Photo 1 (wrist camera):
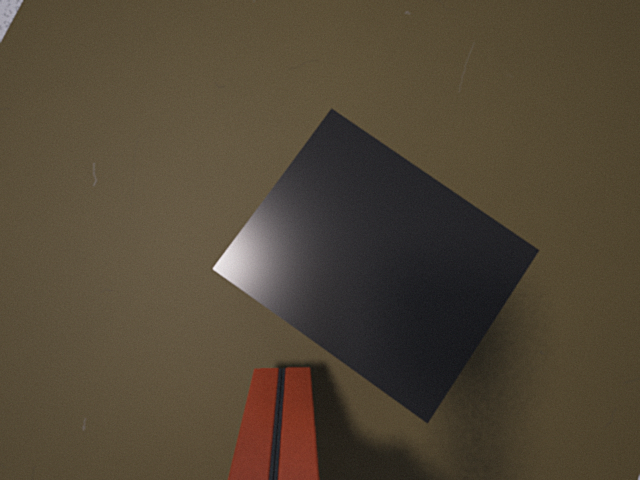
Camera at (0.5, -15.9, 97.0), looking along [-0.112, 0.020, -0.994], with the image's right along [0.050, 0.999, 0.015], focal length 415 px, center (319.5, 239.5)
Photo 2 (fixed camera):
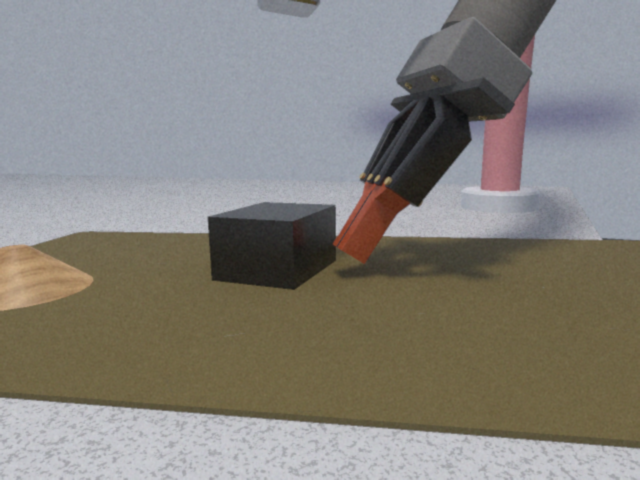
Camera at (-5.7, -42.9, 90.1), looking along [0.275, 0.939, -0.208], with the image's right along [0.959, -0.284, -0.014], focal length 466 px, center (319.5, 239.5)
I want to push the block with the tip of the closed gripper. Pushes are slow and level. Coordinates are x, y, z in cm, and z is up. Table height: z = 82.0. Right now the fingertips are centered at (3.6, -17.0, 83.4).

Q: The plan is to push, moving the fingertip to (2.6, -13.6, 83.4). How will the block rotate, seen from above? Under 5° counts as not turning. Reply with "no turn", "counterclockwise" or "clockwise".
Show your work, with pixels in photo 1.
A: The push goes from (283, 388) to (390, 349).
In photo 1, it goes mostly right.
The center of mass is at (368, 263).
The push's line passes below the center of mass.
Pushing right, below the center of mass, turns it counterclockwise.
Answer: counterclockwise
